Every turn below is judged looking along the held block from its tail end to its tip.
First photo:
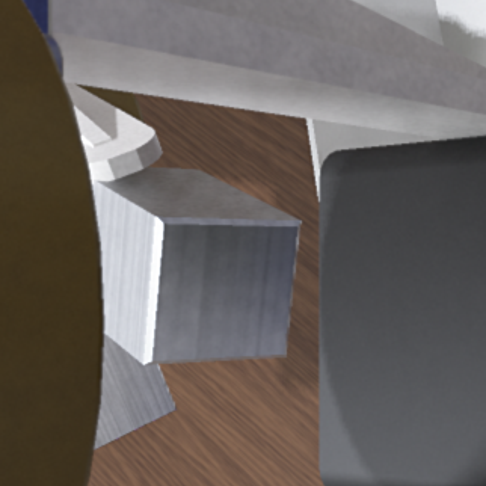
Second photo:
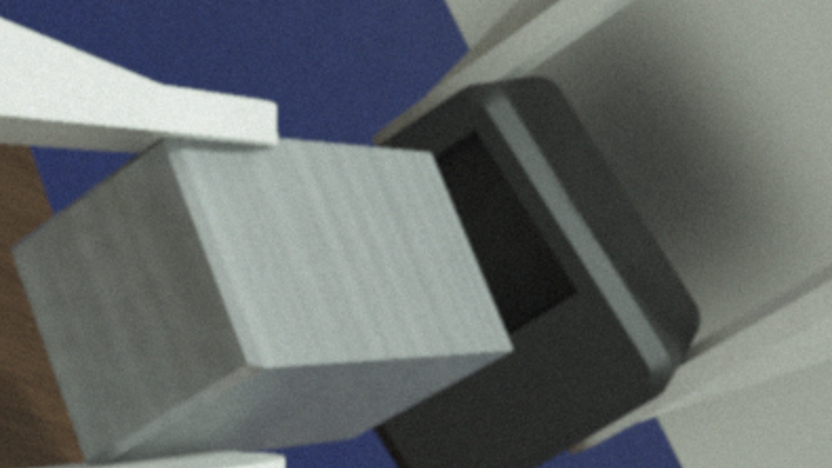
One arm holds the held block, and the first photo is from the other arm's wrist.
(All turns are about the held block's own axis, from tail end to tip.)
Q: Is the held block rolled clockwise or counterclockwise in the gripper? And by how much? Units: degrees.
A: Counterclockwise, 25 degrees

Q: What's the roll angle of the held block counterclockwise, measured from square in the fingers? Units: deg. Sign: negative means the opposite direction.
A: +25
